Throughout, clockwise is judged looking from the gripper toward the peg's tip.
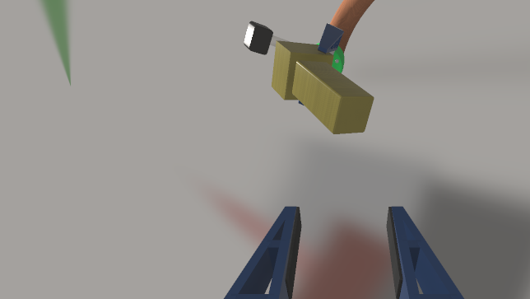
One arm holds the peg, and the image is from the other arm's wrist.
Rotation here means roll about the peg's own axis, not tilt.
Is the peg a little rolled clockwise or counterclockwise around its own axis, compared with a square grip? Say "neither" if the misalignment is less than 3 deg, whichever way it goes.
clockwise
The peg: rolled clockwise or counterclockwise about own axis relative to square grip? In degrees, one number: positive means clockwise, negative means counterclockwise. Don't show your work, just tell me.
12.1
